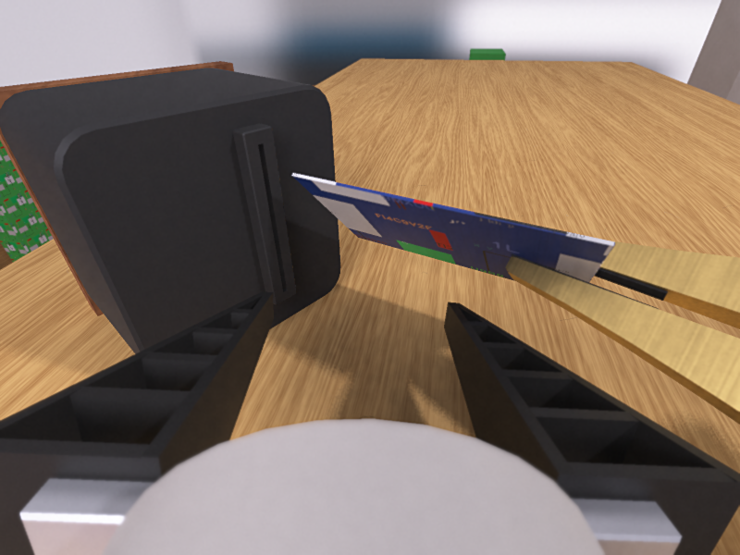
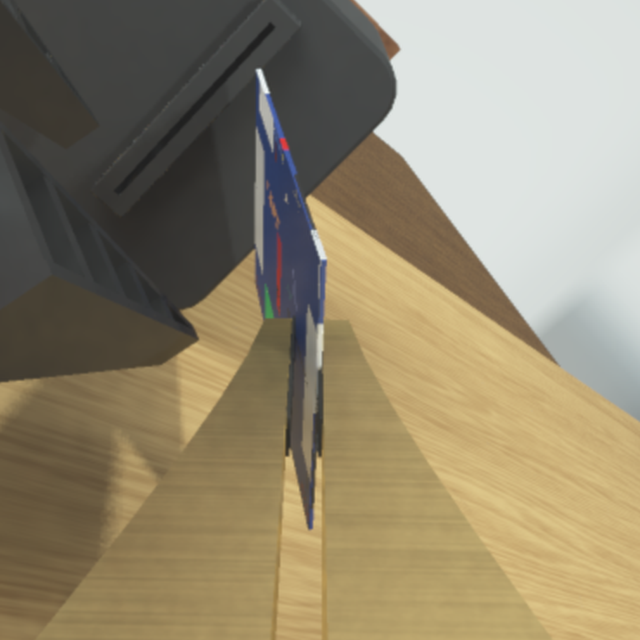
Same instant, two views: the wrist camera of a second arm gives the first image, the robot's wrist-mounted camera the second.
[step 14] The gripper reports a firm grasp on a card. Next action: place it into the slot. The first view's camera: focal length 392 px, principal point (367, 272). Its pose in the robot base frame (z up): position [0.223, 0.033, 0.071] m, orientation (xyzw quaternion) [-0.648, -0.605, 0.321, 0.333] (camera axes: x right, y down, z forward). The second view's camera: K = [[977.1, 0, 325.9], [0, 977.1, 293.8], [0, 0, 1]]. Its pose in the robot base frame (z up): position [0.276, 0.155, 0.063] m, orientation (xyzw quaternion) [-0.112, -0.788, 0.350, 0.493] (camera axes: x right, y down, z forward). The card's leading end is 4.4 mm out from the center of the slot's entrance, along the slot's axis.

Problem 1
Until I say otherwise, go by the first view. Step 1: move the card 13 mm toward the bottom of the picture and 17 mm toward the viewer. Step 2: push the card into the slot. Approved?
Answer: Not yet. Swing the card's back end 8.6° toward the bottom of the picture and 10.3° toward the viewer, pivoting on its tip. Roll it 42.6° clockwise, as seen from its back end. Then make that move, and push it straight in.
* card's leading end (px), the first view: (330, 210)
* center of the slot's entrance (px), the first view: (274, 226)
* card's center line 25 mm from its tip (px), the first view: (392, 226)
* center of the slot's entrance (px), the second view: (192, 111)
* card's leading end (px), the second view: (257, 181)
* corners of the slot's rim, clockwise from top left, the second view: (268, 23), (274, 29), (120, 194), (115, 189)
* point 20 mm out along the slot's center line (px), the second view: (180, 130)
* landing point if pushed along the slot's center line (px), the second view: (258, 176)
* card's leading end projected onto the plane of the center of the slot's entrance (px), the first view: (322, 207)

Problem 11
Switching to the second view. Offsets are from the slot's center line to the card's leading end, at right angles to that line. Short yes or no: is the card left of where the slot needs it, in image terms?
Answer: No

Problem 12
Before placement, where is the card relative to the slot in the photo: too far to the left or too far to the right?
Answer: It's too far to the right.
